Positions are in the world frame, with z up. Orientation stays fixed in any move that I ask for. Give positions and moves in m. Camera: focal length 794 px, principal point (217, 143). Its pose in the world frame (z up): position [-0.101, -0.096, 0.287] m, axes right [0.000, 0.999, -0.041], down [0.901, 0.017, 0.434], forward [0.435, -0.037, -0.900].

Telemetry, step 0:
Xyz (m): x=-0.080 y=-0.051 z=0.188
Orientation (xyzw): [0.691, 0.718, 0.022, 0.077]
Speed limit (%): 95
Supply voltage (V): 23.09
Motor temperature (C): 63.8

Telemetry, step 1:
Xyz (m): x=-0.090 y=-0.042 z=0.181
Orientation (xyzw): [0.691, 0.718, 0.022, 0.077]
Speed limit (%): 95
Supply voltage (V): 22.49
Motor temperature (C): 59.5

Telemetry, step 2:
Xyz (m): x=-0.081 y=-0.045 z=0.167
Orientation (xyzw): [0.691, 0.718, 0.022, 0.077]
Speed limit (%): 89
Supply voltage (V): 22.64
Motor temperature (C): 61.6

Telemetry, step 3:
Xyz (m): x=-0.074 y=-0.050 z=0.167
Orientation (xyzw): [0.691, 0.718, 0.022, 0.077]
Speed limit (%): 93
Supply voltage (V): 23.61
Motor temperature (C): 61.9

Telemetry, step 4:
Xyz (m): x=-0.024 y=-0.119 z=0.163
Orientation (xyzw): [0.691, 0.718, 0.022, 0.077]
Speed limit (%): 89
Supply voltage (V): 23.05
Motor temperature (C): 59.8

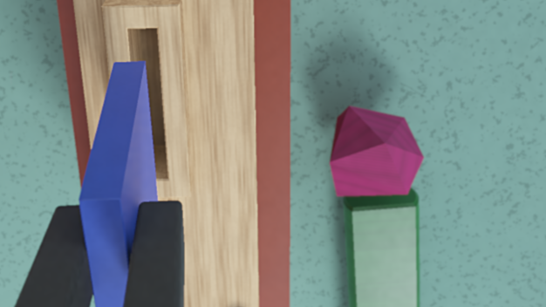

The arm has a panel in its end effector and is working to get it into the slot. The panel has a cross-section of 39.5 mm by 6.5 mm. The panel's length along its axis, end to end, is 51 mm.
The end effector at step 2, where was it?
x=-0.081 y=-0.045 z=0.167
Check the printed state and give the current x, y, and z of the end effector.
x=-0.024 y=-0.119 z=0.163
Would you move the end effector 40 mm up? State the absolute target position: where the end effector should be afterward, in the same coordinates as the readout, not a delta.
x=-0.024 y=-0.119 z=0.203
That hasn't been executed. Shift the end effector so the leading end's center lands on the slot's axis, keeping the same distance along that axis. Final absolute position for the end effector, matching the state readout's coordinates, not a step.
x=-0.024 y=-0.119 z=0.163
